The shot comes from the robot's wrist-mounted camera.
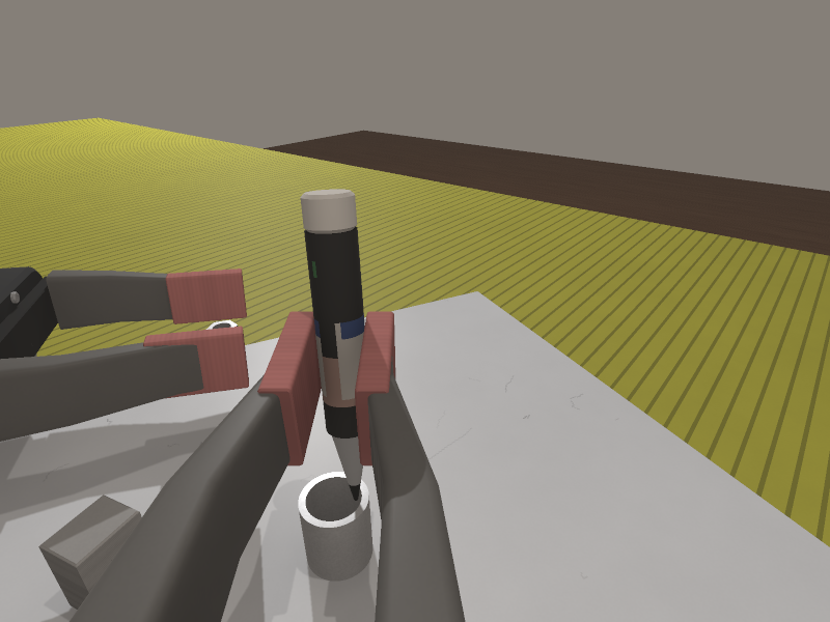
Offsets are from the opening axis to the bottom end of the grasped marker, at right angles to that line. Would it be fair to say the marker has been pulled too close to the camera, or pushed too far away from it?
pulled
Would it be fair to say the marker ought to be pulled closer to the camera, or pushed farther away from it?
pushed
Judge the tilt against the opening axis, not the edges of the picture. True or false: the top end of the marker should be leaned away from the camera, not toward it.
False
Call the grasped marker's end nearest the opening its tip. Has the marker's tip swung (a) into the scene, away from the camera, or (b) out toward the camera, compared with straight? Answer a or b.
b
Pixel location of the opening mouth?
x=333, y=498
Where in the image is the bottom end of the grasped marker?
x=356, y=499
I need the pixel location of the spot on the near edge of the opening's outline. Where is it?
x=335, y=520
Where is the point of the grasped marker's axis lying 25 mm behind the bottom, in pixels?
x=350, y=434
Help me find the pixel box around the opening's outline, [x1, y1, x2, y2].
[305, 476, 361, 521]
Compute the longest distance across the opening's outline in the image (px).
57
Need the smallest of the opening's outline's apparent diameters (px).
43
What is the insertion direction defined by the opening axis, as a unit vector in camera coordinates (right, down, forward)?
[0.01, 0.88, 0.47]
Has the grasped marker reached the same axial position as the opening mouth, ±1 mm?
yes
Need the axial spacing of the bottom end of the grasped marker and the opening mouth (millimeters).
0.3
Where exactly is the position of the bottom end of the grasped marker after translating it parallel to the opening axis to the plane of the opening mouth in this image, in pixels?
x=356, y=499
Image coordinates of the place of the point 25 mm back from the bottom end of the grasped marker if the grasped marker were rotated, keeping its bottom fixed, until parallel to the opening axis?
x=350, y=442
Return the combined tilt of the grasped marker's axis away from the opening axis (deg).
9
